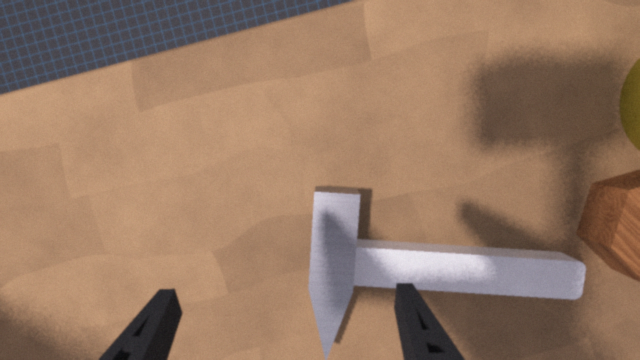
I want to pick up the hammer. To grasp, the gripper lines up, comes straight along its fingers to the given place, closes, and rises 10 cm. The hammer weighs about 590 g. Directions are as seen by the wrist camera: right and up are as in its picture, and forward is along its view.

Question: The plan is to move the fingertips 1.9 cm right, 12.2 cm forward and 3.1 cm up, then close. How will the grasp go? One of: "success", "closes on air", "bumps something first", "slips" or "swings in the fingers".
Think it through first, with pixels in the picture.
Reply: Open fingertips: (283, 188) and (388, 185)
Their height above the table: 3.1 cm
Way in: clear.
Between the pads: nothing. They close 0.1 cm short of it.
Answer: closes on air

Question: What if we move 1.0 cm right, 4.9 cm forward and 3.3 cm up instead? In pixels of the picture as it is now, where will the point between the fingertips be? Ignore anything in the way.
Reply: (319, 183)

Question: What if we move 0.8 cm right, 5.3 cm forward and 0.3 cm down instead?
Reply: (315, 268)

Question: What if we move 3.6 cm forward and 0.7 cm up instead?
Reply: (294, 251)
